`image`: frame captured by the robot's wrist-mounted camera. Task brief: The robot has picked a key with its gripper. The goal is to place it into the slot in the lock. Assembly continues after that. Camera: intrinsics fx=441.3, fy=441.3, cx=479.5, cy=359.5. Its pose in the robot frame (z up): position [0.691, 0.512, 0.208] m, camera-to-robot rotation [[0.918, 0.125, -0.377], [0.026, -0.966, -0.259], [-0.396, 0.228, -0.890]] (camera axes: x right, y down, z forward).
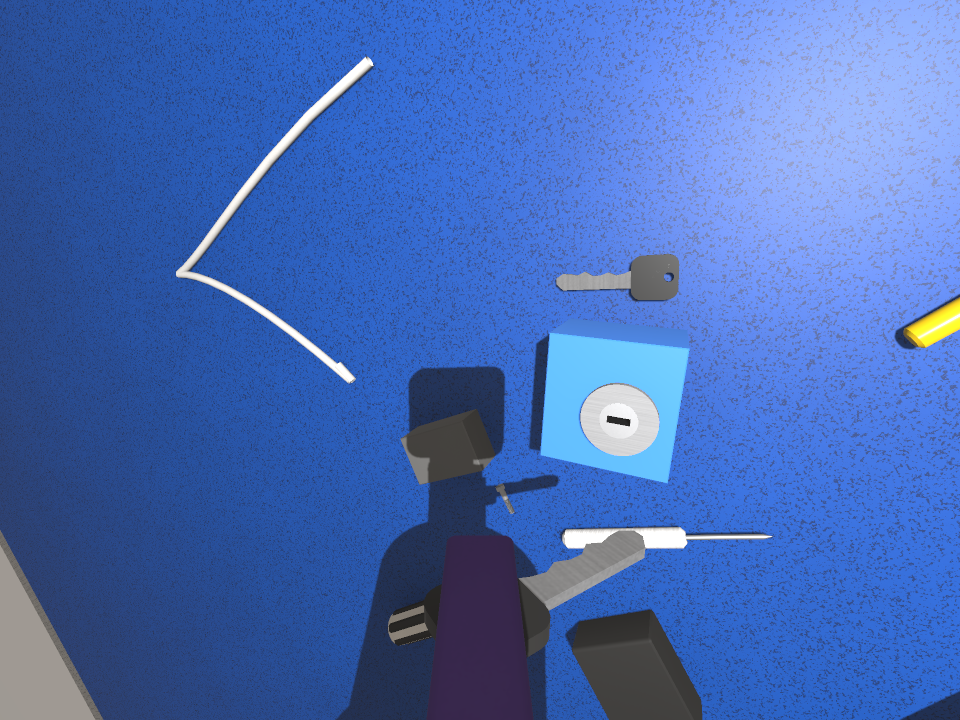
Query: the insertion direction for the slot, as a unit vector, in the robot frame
[0.00, 0.00, -1.00]

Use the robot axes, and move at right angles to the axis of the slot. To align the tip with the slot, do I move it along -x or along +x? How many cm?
1.23 cm -x

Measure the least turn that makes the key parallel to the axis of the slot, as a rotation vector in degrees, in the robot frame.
[0, 34, 0]

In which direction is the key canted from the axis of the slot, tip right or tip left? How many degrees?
34° right
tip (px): (637, 538)
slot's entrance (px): (618, 420)
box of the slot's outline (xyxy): [606, 415, 630, 426]
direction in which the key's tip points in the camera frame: [0.84, -0.12, 0.53]
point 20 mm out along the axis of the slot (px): (611, 441)
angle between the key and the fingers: 57°
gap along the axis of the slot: 6.94 cm
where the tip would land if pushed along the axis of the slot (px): (652, 429)
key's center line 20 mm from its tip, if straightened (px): (629, 599)
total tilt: 34°
